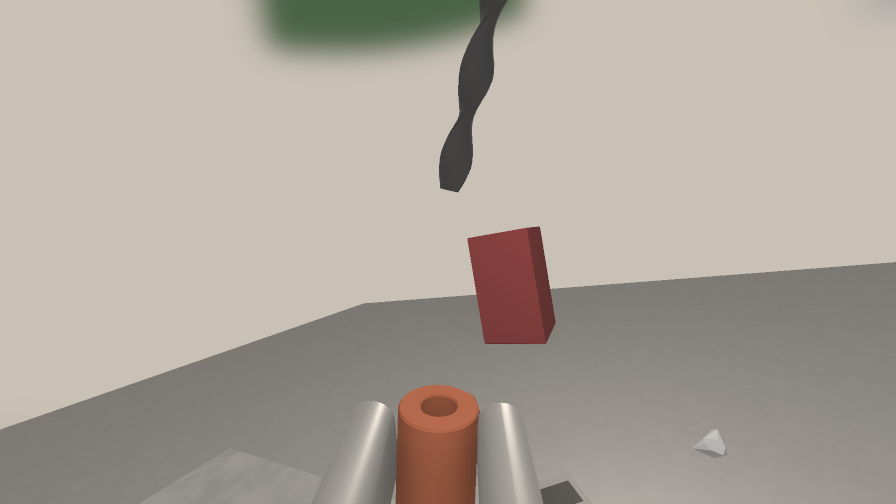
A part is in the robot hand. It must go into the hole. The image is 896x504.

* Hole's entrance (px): [438, 404]
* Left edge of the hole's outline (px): [420, 403]
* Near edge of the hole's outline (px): [438, 415]
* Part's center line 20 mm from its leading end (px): [470, 97]
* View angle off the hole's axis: 59°
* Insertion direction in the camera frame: [-0.04, 1.00, 0.06]
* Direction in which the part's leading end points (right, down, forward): [-0.23, 0.96, 0.17]
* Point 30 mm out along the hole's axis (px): [443, 274]
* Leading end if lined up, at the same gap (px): [446, 189]
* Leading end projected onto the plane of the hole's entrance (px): [441, 400]
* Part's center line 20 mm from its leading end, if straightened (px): [452, 99]
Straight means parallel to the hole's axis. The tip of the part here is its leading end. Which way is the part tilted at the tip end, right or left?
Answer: Left
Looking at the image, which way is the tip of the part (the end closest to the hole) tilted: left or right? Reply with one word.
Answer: left
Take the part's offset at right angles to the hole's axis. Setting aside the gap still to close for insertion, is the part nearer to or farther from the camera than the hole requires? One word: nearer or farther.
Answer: farther
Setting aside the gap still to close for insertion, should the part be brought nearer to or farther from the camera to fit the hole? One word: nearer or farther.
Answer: nearer
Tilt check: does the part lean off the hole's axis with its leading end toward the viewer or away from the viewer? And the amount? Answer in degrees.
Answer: Away, 7°
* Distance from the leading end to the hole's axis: 1.9 mm
